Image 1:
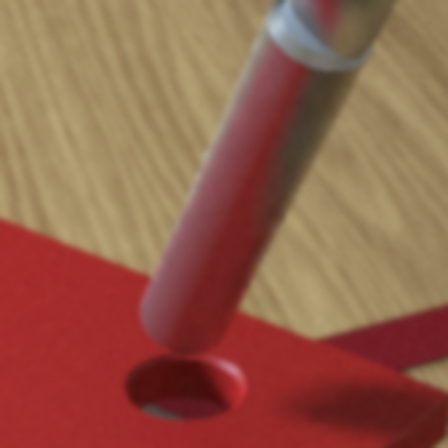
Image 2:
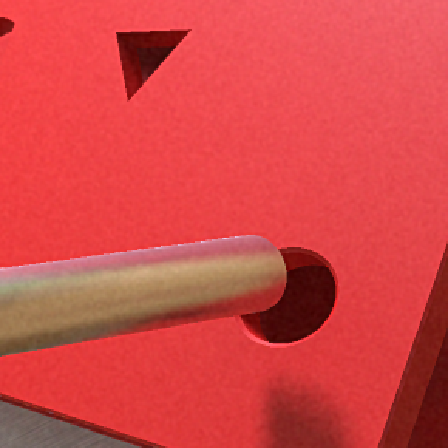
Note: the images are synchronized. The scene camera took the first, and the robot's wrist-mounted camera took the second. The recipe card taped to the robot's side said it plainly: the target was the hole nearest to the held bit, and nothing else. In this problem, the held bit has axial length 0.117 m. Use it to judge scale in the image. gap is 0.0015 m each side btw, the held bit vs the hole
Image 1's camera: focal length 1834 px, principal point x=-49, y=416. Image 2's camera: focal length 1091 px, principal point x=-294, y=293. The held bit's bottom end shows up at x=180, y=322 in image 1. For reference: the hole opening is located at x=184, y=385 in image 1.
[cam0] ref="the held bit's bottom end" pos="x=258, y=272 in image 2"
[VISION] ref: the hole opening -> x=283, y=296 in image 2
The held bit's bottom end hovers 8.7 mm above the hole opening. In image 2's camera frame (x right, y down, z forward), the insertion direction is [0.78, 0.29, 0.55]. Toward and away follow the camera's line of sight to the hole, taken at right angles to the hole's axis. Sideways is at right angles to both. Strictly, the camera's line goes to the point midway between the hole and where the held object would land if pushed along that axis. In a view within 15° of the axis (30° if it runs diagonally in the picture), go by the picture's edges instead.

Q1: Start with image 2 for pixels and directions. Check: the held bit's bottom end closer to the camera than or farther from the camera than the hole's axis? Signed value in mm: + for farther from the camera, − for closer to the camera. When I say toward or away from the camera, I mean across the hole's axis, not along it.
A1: 0.0
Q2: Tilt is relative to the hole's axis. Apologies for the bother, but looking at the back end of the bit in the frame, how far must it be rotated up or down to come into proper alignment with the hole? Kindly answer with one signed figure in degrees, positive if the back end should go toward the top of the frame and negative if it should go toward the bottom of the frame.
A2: +27°
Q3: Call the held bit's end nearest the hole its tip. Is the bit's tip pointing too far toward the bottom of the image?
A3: No
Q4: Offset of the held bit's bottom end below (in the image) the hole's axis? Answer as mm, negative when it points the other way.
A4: -1.1
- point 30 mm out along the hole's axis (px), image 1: x=188, y=169
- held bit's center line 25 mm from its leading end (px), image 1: x=241, y=196
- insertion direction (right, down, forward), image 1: [0.06, 0.82, 0.57]
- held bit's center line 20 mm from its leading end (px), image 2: x=150, y=289
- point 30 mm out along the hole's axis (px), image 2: x=170, y=230
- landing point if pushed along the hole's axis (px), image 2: x=288, y=290
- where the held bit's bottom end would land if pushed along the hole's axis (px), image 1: x=180, y=381
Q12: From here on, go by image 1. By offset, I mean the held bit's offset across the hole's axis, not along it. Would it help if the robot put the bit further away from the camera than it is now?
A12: No
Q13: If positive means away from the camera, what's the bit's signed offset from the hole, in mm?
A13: +0.9 mm
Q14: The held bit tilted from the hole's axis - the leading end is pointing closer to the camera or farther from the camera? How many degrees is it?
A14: 22 degrees farther
